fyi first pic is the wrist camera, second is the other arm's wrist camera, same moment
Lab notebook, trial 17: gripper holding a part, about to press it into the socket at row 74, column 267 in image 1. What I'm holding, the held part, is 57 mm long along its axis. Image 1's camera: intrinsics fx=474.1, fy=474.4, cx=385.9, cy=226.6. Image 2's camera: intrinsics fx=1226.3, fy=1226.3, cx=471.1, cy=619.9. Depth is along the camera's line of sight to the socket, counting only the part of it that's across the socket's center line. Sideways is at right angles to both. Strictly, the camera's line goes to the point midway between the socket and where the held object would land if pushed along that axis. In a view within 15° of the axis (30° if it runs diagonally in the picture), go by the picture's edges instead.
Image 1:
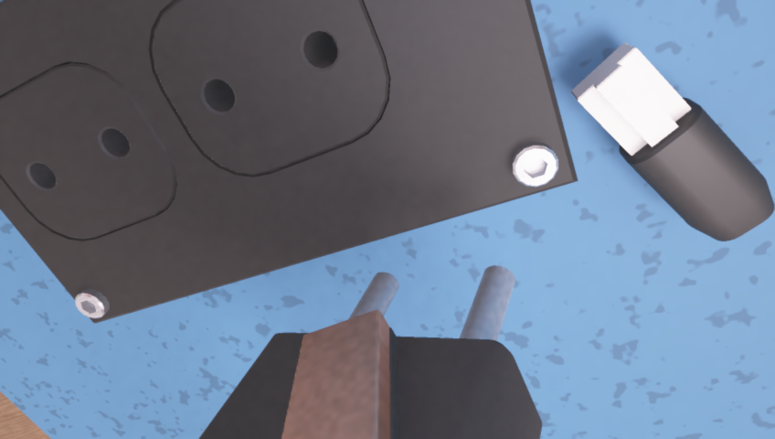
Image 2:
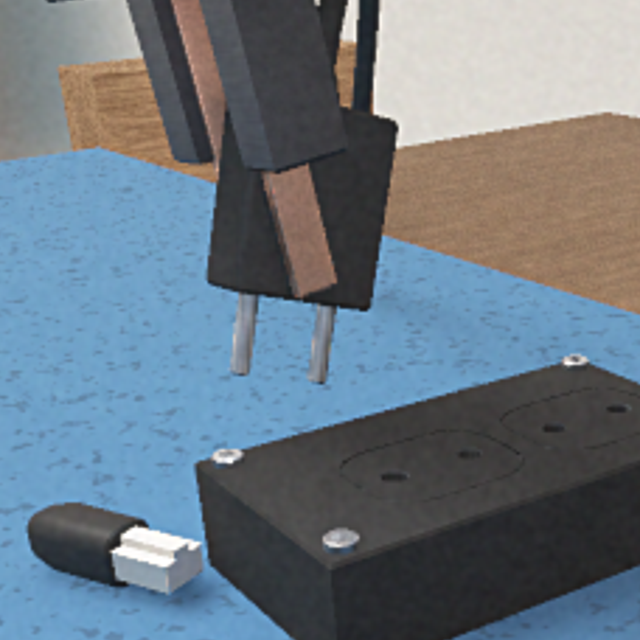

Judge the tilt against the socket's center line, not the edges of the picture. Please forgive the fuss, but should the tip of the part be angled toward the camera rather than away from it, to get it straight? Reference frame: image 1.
No
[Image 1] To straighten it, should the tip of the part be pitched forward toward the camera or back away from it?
The tip should be pitched back away from the camera.
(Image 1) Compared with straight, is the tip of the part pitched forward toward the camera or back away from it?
The tip is pitched forward toward the camera.
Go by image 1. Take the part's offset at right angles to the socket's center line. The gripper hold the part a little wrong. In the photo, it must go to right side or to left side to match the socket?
Left side
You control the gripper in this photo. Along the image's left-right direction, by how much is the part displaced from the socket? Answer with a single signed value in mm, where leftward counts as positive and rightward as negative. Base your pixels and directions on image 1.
-38.3 mm
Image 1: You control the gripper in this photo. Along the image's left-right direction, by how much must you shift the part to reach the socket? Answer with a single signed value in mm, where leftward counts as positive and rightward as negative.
+38.3 mm
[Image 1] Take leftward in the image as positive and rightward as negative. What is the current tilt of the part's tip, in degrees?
-6°
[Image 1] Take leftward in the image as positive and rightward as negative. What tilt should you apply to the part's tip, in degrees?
6°
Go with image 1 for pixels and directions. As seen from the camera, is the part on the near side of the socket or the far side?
far
